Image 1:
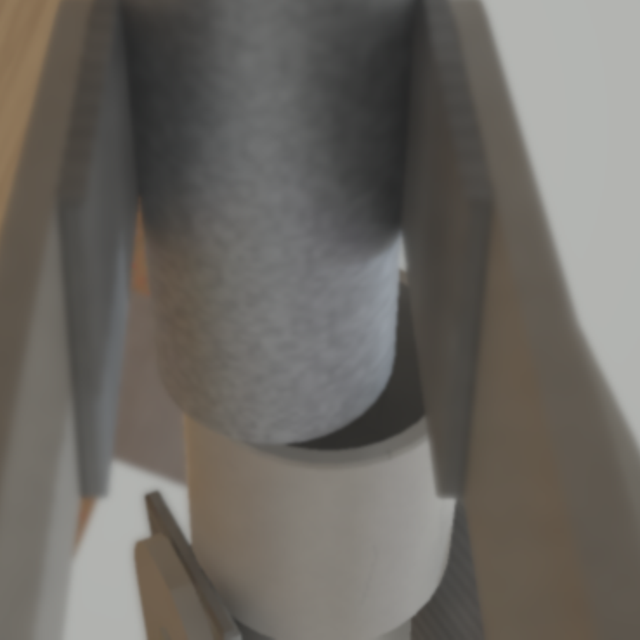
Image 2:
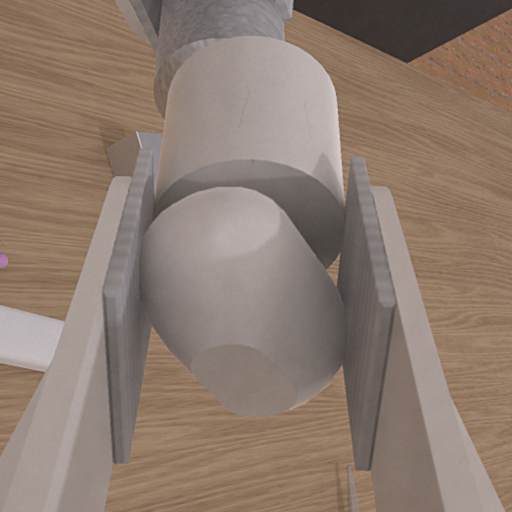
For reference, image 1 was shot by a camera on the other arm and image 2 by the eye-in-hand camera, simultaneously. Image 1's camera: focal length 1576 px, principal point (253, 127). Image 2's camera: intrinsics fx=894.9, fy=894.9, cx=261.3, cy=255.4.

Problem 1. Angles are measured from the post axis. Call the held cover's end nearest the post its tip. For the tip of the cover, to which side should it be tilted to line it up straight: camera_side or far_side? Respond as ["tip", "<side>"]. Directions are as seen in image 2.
["tip", "camera_side"]

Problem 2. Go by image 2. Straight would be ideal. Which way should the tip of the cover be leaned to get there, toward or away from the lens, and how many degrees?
Toward the lens, 2°

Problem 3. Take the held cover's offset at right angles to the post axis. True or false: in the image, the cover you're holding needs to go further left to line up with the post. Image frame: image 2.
True

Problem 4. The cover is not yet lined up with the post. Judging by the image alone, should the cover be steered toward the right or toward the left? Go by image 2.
Toward the left

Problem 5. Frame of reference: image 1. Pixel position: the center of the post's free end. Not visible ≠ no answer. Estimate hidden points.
(274, 362)

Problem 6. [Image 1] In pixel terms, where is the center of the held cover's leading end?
(325, 350)

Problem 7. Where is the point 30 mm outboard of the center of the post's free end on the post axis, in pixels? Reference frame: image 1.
(278, 571)

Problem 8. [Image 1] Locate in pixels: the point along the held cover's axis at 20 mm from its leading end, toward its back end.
(320, 502)

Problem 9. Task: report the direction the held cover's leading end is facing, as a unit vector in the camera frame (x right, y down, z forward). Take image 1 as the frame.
[-0.01, -0.77, -0.64]

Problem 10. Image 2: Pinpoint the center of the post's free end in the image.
(220, 103)

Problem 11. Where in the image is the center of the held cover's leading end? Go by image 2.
(252, 106)

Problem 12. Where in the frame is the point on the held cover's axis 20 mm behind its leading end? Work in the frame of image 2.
(249, 207)

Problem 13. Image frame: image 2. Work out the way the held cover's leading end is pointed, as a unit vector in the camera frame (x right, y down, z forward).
[0.01, -0.74, 0.68]

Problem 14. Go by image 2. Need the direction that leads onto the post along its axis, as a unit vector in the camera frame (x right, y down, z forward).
[-0.01, -0.76, 0.65]

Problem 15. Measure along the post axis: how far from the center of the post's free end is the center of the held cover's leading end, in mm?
0.6 mm

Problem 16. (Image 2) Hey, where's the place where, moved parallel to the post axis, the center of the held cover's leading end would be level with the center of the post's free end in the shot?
(252, 104)

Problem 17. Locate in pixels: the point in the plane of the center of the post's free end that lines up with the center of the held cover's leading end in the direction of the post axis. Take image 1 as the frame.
(325, 345)

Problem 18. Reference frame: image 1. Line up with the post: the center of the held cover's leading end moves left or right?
left

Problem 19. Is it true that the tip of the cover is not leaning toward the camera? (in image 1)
Yes

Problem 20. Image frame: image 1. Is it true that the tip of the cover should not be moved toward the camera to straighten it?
No
